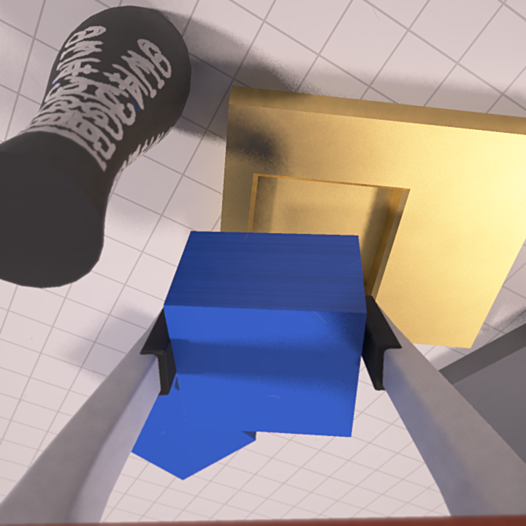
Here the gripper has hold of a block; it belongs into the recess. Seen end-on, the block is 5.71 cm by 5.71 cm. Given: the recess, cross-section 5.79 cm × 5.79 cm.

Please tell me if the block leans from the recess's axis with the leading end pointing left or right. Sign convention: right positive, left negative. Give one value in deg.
5
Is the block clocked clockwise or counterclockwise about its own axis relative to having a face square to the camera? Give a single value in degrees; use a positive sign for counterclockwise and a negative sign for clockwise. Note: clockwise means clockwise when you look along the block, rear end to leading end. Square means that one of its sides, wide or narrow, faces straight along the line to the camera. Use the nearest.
6
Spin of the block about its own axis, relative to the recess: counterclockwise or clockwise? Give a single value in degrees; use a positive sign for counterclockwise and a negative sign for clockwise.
8
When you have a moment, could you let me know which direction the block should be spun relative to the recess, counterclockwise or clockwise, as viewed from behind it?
Clockwise
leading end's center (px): (274, 296)
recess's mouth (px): (319, 246)
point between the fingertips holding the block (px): (269, 316)
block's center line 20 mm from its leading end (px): (270, 334)
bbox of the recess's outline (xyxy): [245, 178, 404, 303]
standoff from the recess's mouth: 32.6 mm
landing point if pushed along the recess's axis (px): (273, 246)
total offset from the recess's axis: 19.4 mm
